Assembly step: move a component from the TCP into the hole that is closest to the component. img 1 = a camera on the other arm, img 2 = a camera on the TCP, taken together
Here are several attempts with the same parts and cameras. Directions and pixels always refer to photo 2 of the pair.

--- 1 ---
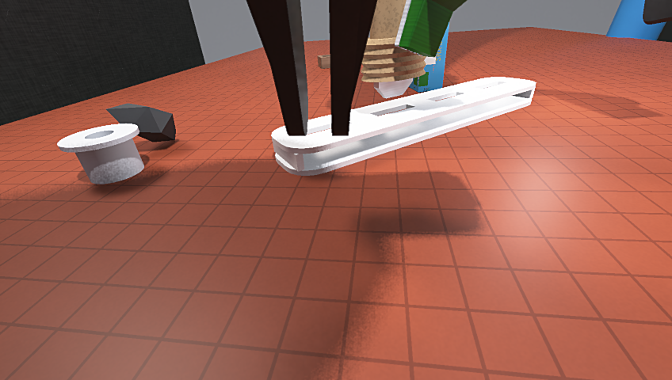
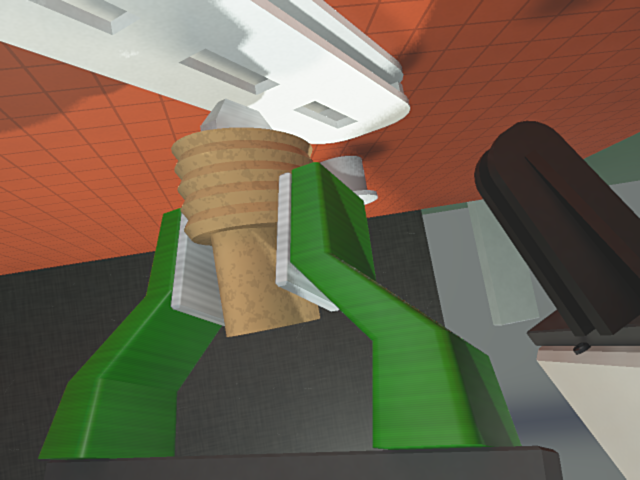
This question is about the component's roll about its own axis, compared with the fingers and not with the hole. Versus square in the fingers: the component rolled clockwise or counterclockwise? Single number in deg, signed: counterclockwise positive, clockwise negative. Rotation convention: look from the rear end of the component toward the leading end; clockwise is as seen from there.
0

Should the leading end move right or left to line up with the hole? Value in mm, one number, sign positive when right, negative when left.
0.0

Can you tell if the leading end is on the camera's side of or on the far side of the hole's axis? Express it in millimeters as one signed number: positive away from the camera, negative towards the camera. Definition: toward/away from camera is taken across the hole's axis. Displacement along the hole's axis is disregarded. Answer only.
0.0

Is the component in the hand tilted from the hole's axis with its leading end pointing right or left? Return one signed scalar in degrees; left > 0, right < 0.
0

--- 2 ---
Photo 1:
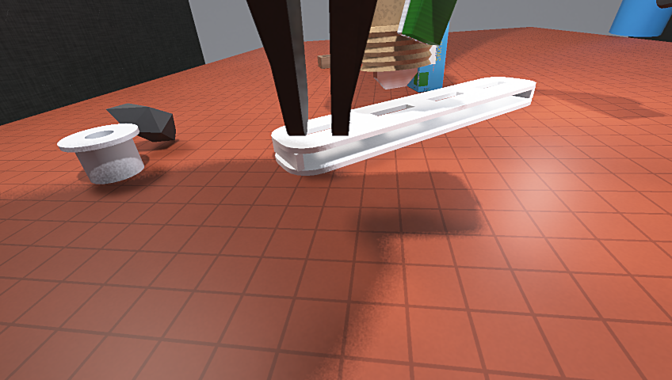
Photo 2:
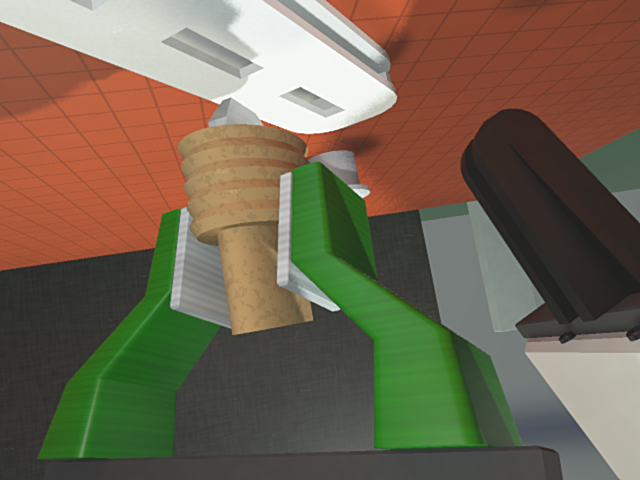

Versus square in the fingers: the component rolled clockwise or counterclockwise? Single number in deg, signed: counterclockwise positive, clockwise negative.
-11

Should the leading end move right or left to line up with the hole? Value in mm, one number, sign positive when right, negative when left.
-3.0

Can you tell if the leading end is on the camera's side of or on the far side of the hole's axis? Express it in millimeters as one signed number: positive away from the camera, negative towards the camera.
-0.5

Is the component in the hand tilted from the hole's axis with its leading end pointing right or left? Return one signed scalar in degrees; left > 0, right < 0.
0

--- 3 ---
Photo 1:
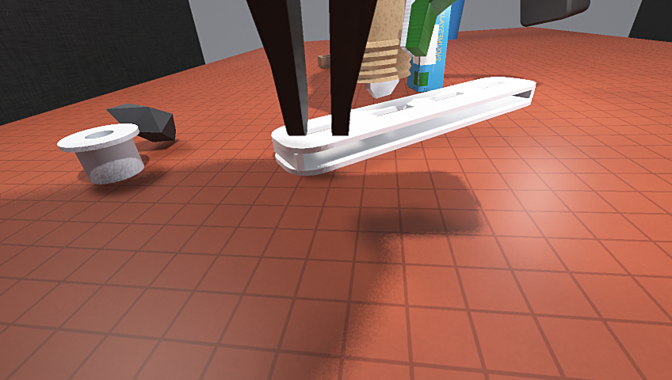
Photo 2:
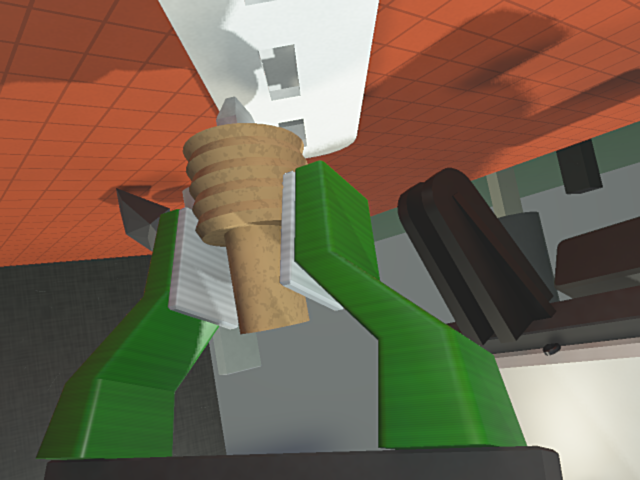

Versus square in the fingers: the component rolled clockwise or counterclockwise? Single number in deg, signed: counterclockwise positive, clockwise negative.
-21

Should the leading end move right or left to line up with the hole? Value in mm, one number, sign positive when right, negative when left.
9.5

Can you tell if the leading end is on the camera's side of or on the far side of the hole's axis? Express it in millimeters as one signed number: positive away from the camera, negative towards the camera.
-0.4

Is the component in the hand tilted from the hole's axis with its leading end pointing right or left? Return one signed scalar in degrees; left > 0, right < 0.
0

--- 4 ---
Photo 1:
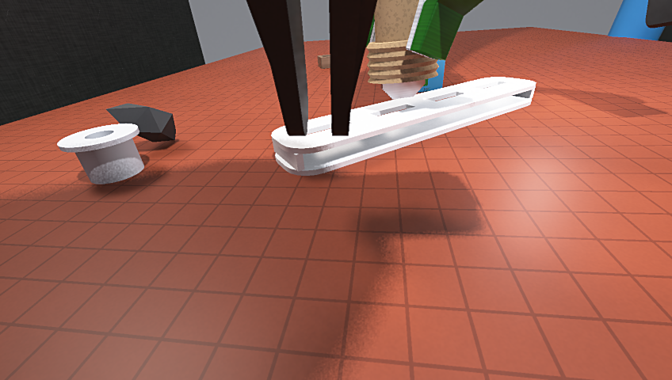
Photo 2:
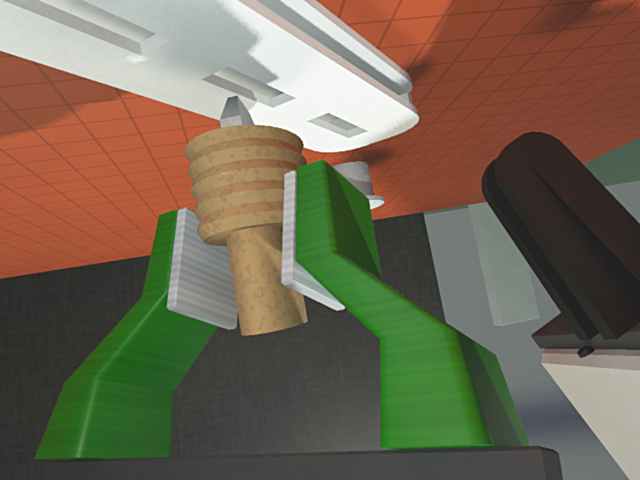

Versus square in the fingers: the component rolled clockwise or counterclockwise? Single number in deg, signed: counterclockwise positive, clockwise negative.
-25

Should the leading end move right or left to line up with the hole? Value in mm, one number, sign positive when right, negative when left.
3.3

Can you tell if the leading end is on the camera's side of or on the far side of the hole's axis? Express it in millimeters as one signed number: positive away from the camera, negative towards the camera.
-5.0

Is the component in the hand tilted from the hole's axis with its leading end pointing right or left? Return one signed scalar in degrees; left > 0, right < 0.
0
